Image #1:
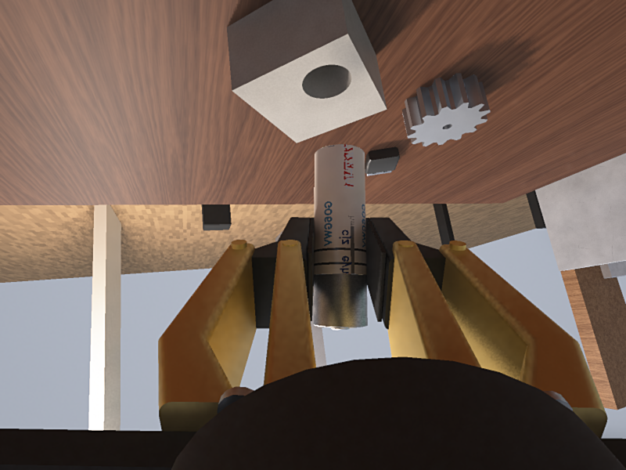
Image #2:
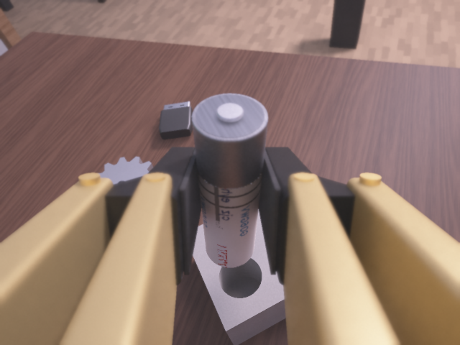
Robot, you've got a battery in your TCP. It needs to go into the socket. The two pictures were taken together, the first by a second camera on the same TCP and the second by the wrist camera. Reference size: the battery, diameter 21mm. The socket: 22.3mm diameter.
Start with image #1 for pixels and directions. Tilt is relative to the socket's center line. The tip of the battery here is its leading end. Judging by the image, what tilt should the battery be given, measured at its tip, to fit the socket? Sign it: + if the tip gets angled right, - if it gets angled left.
-8°
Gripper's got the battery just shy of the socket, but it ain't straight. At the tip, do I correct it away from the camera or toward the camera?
Away
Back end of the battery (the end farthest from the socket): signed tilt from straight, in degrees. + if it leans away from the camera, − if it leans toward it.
3°
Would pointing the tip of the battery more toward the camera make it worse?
Yes
